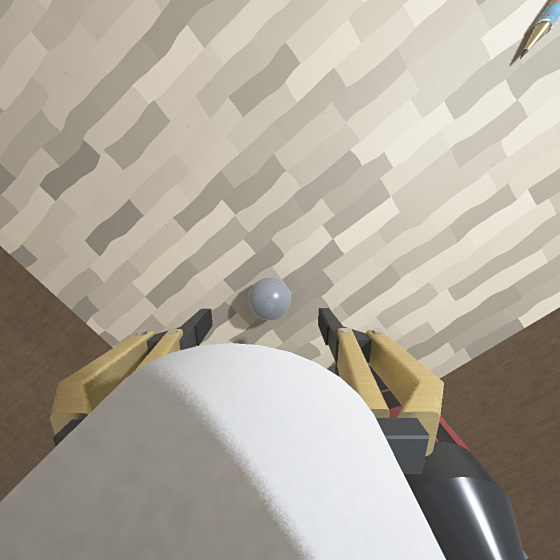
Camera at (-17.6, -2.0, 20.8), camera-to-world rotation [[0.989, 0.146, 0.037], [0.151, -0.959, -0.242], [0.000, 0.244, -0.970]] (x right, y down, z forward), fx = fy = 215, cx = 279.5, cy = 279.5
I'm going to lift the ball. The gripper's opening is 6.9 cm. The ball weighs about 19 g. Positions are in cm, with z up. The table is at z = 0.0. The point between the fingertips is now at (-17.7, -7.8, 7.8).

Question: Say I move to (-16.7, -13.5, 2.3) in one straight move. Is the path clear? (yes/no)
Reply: yes

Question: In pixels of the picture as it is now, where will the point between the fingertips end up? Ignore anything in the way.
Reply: (271, 349)

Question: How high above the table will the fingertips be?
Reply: 2.3 cm
